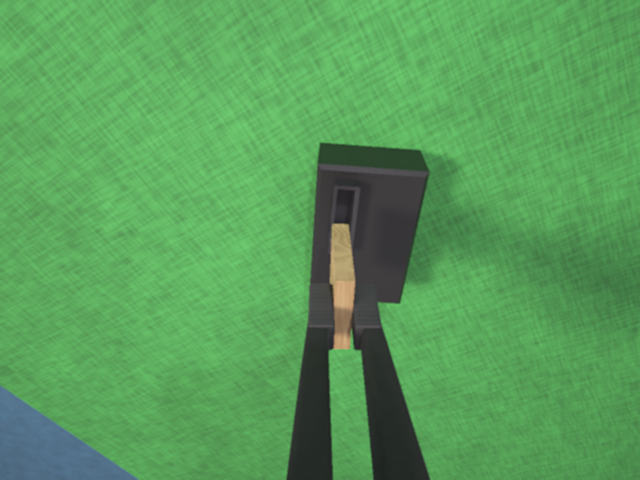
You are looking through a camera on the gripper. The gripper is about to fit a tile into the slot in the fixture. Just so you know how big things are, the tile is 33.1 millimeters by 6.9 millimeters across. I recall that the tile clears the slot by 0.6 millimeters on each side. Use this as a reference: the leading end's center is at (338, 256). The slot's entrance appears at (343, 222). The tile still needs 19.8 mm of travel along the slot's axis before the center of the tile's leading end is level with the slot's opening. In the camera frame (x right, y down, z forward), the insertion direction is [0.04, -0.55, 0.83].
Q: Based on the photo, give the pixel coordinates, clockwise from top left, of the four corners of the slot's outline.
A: (338, 189), (355, 191), (348, 252), (332, 250)
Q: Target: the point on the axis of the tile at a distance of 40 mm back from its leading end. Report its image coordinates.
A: (343, 317)
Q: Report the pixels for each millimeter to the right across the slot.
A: 2.1
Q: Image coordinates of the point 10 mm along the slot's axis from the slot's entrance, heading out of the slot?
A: (343, 233)
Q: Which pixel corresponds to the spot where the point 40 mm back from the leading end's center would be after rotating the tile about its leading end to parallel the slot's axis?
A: (338, 319)
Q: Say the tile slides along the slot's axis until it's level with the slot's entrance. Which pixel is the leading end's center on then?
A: (338, 232)
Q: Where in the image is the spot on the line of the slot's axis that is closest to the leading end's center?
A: (343, 245)
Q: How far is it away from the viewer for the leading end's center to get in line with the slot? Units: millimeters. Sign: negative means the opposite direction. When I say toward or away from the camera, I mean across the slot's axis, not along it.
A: -5.6
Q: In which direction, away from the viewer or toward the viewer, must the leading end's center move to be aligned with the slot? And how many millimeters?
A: Toward, 5.6 mm
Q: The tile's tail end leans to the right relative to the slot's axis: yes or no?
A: Yes
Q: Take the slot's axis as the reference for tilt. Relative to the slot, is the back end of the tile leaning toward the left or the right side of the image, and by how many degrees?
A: Toward the right side, 2 degrees
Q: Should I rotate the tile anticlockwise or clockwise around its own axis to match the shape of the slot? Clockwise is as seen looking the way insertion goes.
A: Clockwise
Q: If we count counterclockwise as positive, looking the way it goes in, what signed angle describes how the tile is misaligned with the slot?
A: 3°
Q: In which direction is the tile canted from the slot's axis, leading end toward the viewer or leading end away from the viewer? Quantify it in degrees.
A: Away, 1 degree
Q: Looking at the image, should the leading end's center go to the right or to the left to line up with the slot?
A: Right
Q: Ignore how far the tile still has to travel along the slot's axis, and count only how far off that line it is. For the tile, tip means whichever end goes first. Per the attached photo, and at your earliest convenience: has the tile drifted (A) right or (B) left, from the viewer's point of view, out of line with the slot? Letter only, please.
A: B
